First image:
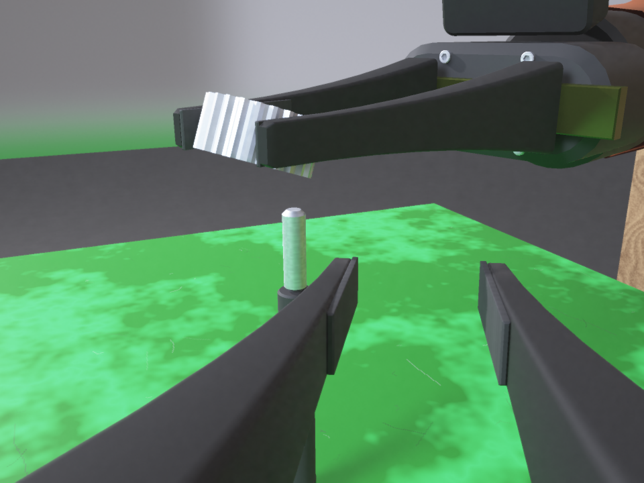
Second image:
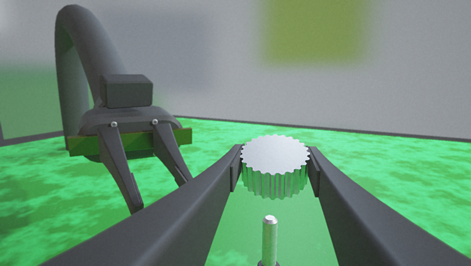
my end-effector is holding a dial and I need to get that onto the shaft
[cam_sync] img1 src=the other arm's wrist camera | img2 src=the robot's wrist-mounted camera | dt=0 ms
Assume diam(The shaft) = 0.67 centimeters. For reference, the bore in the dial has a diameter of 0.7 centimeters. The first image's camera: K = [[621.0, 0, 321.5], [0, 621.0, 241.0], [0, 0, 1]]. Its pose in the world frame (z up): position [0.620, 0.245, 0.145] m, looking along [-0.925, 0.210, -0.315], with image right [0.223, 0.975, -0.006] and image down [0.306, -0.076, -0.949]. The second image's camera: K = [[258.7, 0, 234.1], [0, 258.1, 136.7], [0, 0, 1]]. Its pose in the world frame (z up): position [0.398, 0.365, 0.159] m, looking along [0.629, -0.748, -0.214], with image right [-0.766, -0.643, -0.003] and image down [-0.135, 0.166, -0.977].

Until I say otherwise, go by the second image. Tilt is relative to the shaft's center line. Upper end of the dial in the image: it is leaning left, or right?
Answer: left

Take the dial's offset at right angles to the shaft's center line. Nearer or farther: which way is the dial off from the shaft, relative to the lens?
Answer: Farther

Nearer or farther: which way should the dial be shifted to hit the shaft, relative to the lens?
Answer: Nearer

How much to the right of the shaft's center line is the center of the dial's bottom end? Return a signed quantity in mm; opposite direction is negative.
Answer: +1.3

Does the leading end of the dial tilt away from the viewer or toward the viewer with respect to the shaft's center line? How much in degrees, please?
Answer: away, 20°

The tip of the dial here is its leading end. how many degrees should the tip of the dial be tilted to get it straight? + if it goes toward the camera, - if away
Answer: +20°
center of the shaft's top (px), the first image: (293, 209)
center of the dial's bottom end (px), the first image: (252, 163)
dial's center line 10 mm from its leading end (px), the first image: (262, 125)
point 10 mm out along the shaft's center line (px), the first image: (293, 174)
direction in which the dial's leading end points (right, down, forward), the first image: [-0.25, 0.96, 0.09]
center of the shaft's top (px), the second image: (270, 217)
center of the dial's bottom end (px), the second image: (274, 176)
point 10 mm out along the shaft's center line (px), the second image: (270, 196)
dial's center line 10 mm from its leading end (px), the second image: (274, 159)
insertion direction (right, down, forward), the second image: [0.00, 0.98, 0.21]
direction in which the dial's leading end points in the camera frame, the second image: [0.08, 0.85, 0.52]
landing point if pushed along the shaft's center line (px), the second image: (273, 204)
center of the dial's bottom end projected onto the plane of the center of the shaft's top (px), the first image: (255, 217)
